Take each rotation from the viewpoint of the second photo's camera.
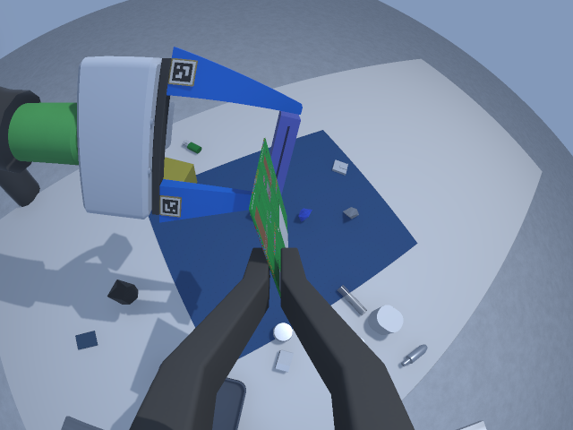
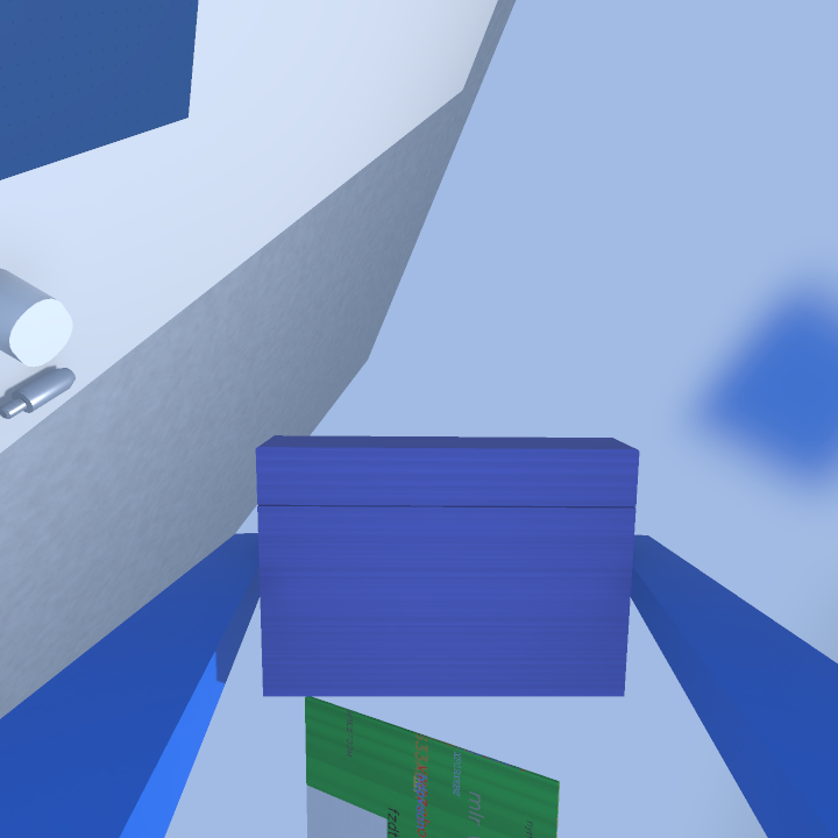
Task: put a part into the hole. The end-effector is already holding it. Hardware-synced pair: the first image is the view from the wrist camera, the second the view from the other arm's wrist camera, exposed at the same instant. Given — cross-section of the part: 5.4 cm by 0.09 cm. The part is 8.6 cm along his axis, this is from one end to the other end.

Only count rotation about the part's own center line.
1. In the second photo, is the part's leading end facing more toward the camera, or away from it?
Toward

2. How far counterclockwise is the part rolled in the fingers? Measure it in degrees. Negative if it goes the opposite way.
-14
